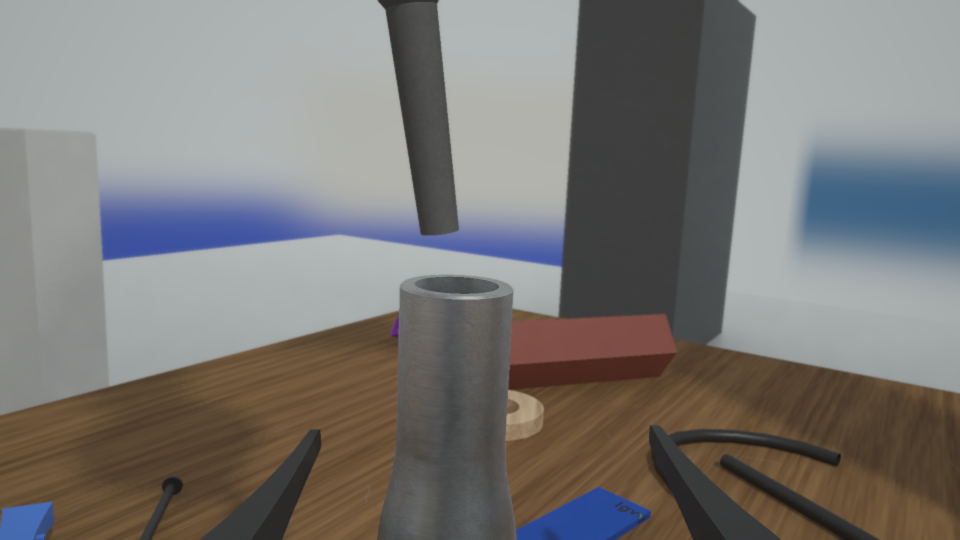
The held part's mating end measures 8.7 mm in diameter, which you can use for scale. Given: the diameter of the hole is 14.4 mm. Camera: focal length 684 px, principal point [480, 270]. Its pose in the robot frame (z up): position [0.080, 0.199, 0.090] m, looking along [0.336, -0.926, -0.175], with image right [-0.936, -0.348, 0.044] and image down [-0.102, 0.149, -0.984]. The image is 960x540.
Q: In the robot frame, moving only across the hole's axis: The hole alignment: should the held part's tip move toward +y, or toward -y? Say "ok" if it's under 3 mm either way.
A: +y
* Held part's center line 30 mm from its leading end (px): [417, 58]
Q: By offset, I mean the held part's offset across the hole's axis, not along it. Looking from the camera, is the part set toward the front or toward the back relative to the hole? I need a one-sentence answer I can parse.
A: It is set toward the back.
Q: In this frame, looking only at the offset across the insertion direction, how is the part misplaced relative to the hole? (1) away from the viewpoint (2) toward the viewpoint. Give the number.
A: 1
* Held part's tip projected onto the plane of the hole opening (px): [438, 274]
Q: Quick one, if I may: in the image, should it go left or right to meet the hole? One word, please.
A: right
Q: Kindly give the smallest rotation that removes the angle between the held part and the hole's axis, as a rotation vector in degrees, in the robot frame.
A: [6, -7, 0]
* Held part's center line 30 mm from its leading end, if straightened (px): [445, 58]
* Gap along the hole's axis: 7.8 mm
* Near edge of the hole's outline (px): [457, 293]
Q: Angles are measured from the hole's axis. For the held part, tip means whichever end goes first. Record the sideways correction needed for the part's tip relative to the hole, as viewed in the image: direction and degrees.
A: Left, 9°
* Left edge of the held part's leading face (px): [420, 233]
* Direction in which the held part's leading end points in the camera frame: [0.11, 0.97, 0.22]
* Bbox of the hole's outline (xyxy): [414, 276, 499, 293]
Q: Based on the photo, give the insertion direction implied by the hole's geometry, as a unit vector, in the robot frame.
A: [0.00, 0.00, -1.00]
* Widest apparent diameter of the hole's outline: 85 px
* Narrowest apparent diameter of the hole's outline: 17 px
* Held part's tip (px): [439, 231]
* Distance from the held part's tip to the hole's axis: 9.7 mm
